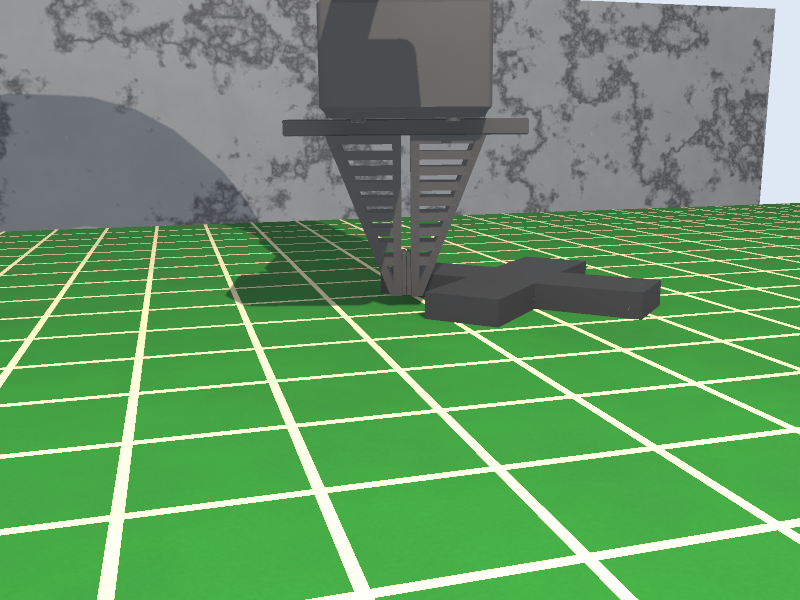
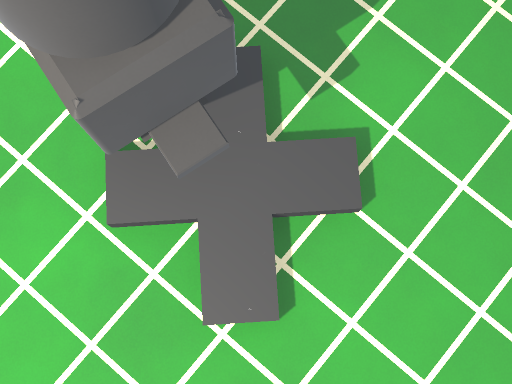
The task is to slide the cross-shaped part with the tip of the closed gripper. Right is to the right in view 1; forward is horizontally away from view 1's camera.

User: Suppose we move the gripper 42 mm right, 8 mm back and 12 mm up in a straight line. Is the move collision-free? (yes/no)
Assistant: no
